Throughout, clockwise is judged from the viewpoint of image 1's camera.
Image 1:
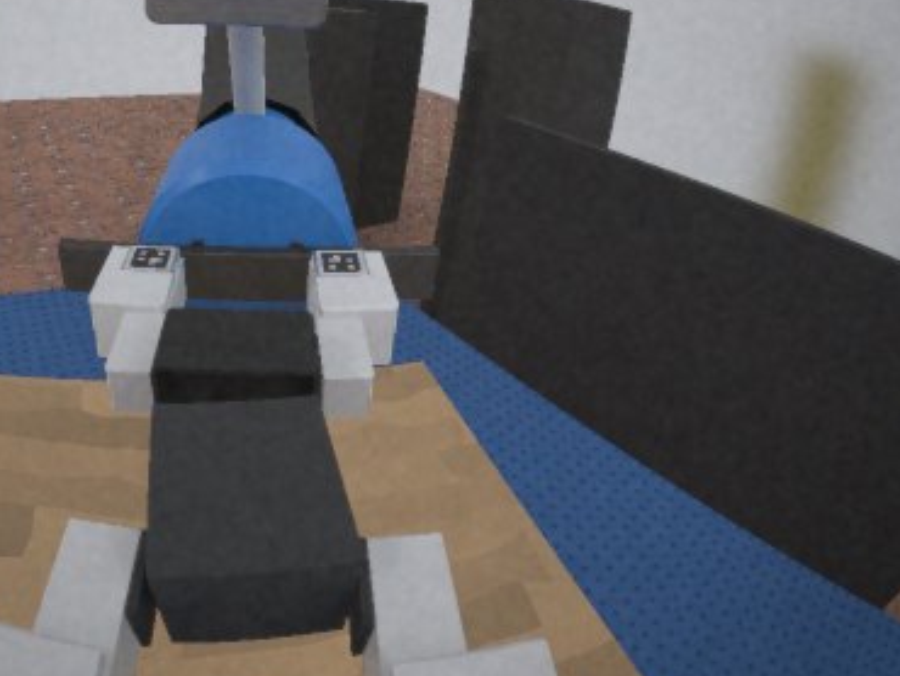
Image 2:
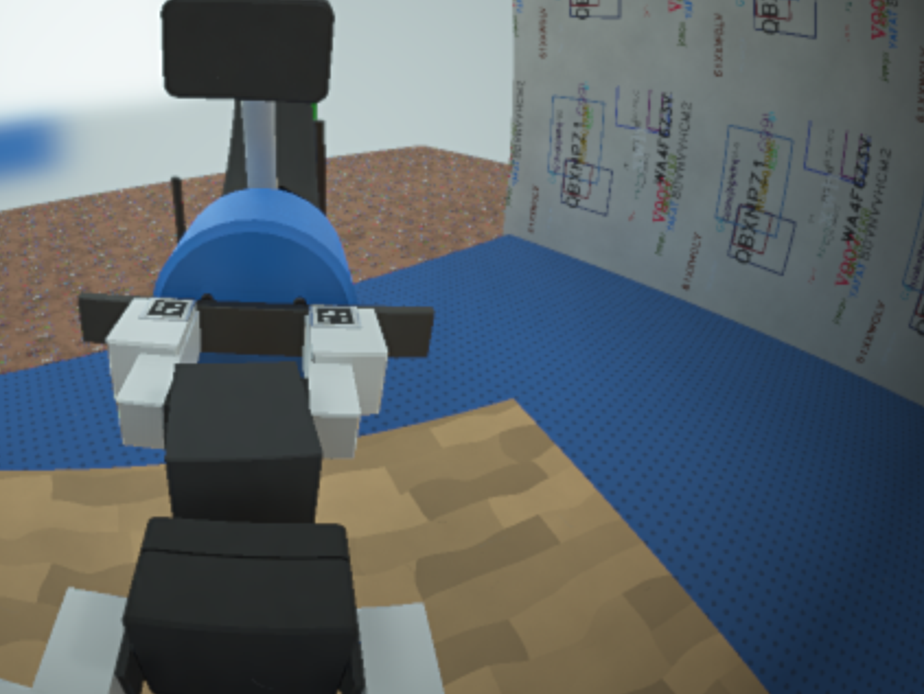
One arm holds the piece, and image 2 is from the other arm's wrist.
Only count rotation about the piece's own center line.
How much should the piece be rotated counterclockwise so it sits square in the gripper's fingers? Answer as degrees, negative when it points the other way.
0

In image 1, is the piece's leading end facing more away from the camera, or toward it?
away
